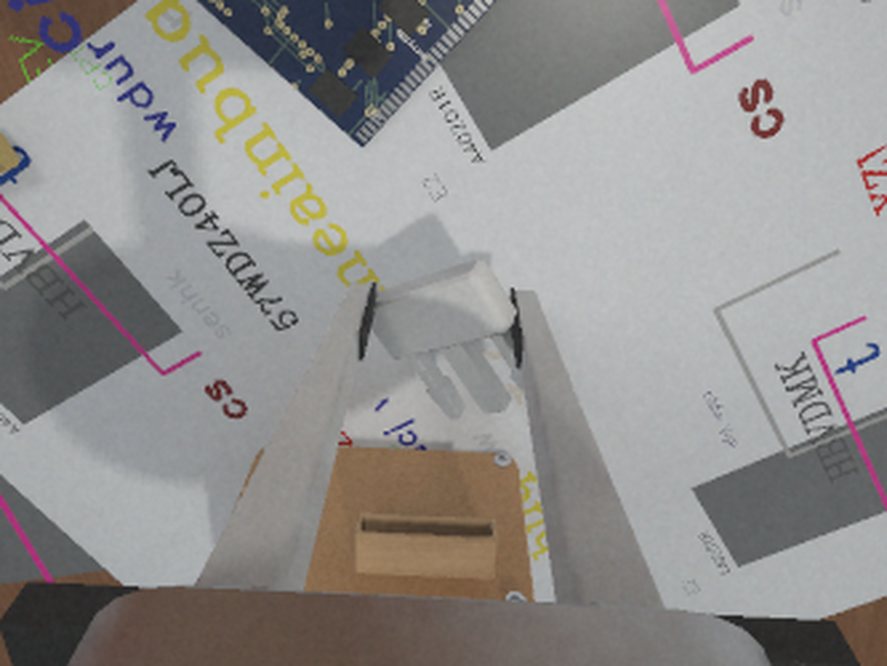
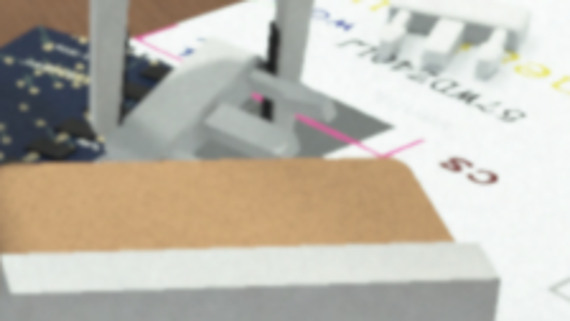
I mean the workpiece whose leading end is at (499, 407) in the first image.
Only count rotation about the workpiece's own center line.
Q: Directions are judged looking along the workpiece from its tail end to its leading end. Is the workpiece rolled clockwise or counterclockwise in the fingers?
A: Clockwise

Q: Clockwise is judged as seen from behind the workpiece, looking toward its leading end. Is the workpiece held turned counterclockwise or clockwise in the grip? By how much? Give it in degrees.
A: 29° clockwise

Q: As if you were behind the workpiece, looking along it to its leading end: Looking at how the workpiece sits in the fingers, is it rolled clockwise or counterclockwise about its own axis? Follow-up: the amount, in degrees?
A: 29° clockwise

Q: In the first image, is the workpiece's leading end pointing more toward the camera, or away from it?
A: Away
